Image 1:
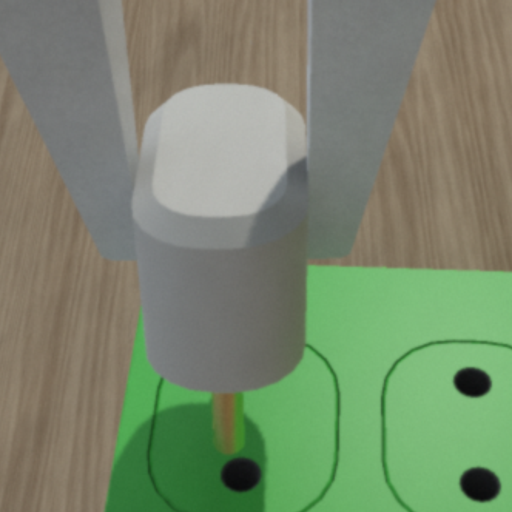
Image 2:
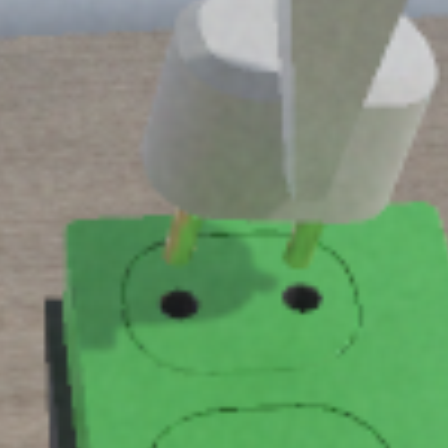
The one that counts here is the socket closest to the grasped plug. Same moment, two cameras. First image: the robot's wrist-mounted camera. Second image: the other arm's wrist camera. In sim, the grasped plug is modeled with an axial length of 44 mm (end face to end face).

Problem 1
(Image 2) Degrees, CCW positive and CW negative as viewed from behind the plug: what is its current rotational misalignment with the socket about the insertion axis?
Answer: 3°
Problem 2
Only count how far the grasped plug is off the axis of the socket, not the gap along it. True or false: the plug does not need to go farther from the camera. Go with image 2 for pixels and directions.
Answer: True
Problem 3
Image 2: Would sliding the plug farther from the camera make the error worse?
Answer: Yes
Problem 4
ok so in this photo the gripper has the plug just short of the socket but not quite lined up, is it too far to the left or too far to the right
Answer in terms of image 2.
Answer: too far to the left
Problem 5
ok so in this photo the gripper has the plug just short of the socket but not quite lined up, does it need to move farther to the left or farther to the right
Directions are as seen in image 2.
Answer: farther to the right
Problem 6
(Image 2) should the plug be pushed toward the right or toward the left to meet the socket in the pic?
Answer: toward the right
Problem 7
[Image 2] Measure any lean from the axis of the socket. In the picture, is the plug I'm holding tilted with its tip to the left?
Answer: Yes
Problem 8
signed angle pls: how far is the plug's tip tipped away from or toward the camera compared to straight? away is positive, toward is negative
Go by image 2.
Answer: -2°
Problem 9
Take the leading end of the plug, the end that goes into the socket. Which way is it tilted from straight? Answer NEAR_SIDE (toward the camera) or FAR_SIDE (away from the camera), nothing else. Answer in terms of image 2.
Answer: NEAR_SIDE
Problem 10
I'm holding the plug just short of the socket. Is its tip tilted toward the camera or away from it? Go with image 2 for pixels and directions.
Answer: Toward the camera.
